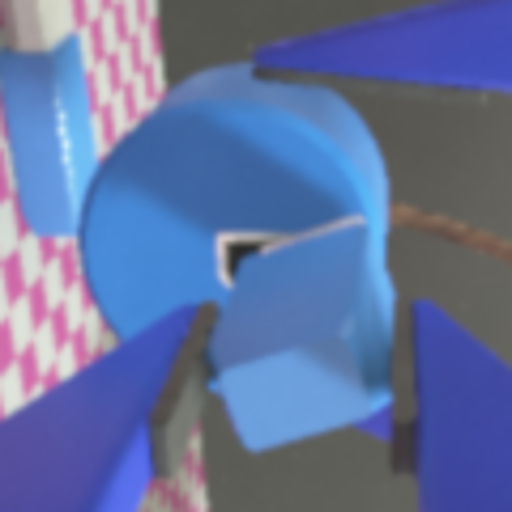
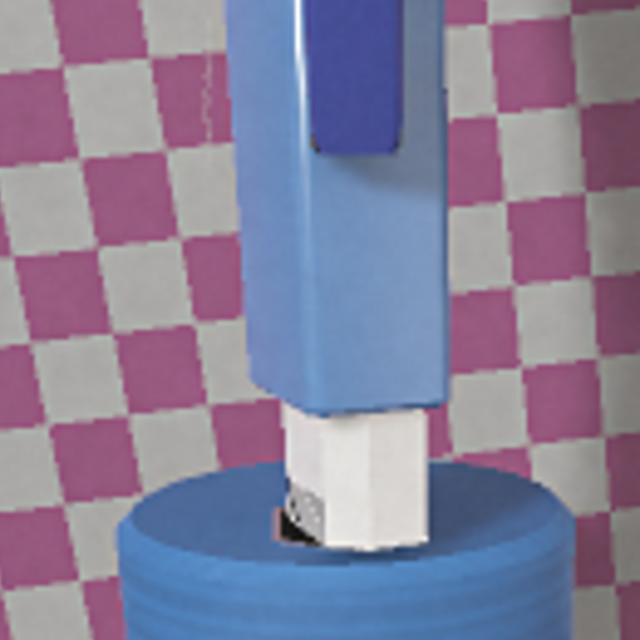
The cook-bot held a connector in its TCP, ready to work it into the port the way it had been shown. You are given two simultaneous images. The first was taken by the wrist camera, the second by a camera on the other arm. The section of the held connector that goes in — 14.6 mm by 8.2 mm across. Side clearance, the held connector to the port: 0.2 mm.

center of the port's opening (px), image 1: [277, 268]
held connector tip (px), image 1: [322, 256]
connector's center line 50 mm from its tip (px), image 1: [295, 394]
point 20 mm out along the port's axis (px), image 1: [263, 314]
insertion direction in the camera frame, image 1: [0.01, -0.36, 0.93]
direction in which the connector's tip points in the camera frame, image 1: [0.01, -0.36, 0.93]
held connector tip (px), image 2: [352, 529]
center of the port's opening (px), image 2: [327, 522]
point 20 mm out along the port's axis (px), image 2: [316, 297]
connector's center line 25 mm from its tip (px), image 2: [339, 228]
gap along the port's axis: 1.1 mm
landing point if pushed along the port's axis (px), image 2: [352, 541]
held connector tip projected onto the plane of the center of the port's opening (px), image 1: [322, 254]

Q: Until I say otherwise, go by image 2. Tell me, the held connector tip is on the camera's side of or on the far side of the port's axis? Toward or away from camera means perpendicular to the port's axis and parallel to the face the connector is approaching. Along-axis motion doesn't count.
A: camera's side

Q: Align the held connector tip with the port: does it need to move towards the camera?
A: no

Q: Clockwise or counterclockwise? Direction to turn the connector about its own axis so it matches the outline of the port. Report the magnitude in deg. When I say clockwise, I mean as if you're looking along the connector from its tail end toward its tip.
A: clockwise, 17.1°

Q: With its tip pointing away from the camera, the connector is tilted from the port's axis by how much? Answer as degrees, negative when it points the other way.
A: 0.0
